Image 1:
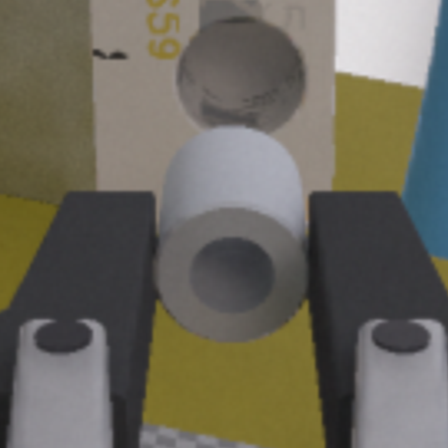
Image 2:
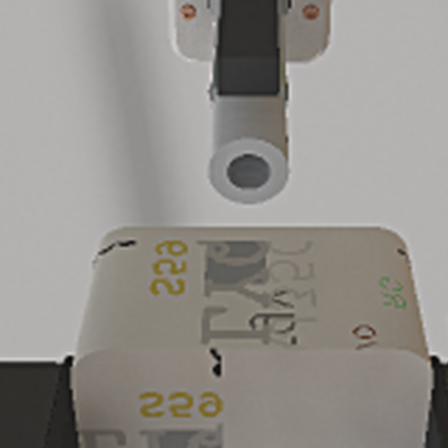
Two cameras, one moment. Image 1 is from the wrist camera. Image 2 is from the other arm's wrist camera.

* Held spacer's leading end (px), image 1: (232, 190)
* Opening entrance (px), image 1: (240, 81)
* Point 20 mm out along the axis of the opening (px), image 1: (241, 128)
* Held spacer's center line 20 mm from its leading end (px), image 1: (232, 266)
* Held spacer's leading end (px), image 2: (248, 172)
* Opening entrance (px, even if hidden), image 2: (248, 330)
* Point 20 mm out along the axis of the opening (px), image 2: (248, 248)
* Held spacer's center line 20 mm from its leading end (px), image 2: (248, 116)
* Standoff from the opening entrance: 41 mm
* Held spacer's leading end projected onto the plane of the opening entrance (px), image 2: (247, 324)
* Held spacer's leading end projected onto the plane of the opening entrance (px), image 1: (232, 80)
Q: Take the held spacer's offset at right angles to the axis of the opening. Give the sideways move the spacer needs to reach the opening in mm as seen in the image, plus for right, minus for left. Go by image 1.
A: +1 mm
